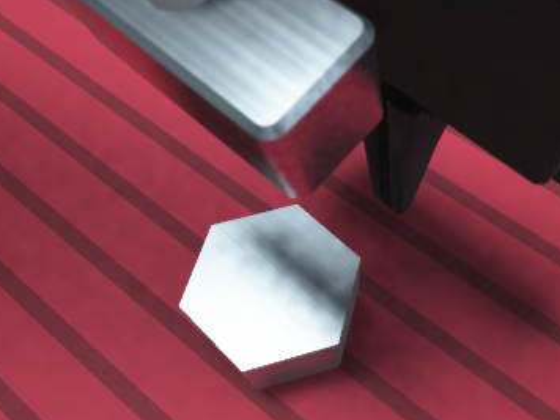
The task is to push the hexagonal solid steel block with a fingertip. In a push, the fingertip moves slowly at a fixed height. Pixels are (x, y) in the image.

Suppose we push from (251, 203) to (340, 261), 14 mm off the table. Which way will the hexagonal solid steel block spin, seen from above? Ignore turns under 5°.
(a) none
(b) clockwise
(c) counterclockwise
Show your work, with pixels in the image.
In the image, it goes mostly right.
The center of mass is at (277, 297).
The push's line passes above the center of mass.
Pushing right, above the center of mass, turns it clockwise.
Answer: b
